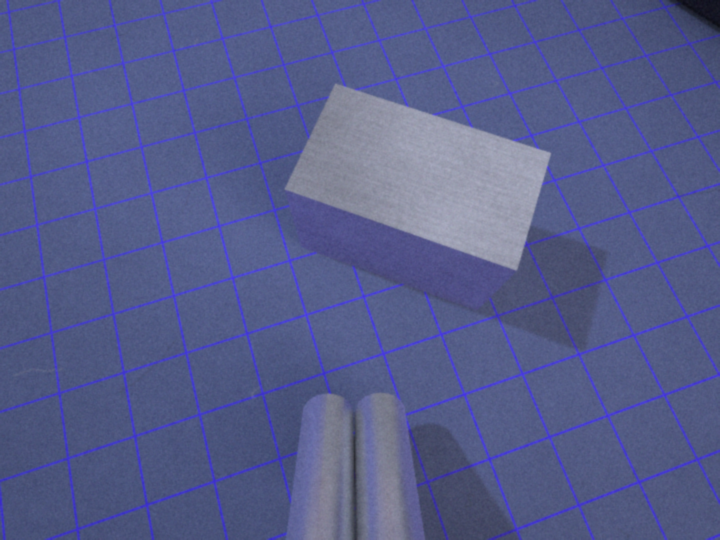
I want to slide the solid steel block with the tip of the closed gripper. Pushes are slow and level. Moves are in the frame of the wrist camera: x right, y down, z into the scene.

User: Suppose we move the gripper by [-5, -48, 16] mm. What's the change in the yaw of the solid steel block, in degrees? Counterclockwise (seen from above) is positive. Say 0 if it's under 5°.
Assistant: -39
